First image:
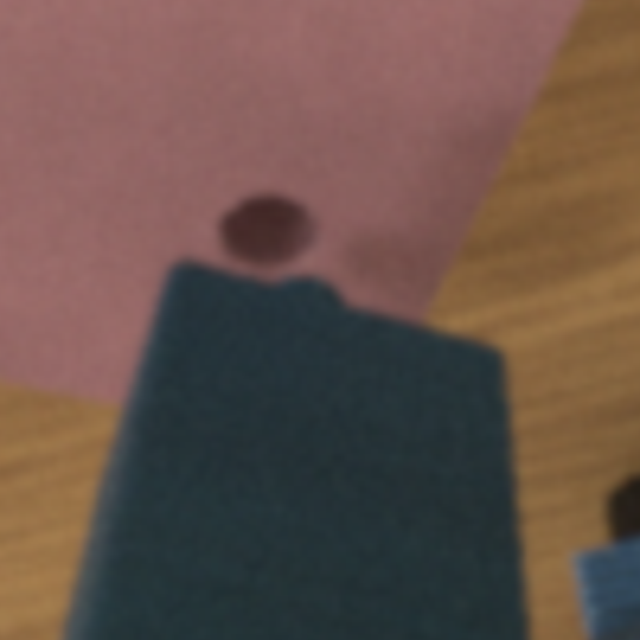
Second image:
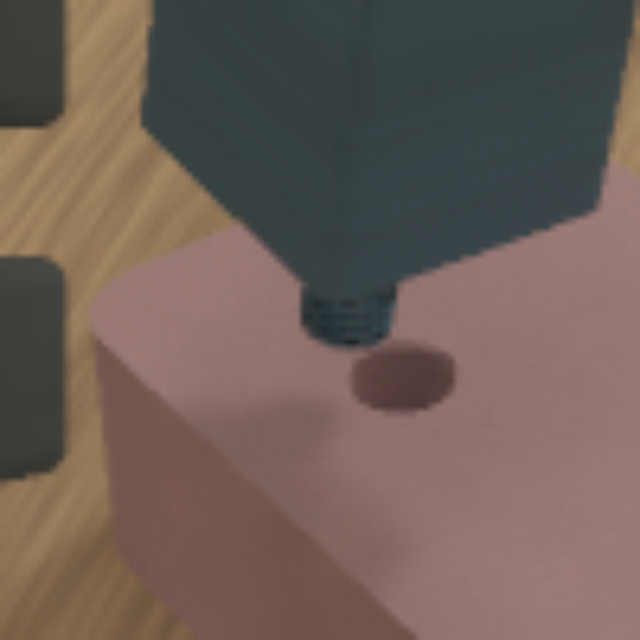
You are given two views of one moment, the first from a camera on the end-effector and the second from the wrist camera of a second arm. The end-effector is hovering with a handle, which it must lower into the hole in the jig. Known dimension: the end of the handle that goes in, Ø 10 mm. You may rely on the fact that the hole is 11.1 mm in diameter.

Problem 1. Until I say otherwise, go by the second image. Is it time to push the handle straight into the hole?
No. Swing the handle's back end 8° to the left and 2° further from the camera, pivoting on its tip. Shift the handle 5.6 mm to the right and 0.9 mm further from the camera. Then slide it straight in.
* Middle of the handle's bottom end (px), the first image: [304, 307]
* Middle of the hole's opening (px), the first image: [269, 235]
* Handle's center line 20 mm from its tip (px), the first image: [293, 428]
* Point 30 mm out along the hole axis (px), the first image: [260, 439]
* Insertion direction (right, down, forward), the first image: [0.00, -0.60, 0.80]
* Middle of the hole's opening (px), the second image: [400, 375]
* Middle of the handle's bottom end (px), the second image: [345, 321]
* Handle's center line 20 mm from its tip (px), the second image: [368, 163]
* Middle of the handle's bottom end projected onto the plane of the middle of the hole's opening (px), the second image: [347, 382]
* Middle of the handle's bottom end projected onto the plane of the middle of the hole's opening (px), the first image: [305, 259]

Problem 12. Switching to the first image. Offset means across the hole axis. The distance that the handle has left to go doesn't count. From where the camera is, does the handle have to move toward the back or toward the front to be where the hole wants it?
front

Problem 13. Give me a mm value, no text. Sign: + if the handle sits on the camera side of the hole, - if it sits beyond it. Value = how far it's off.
-3.7
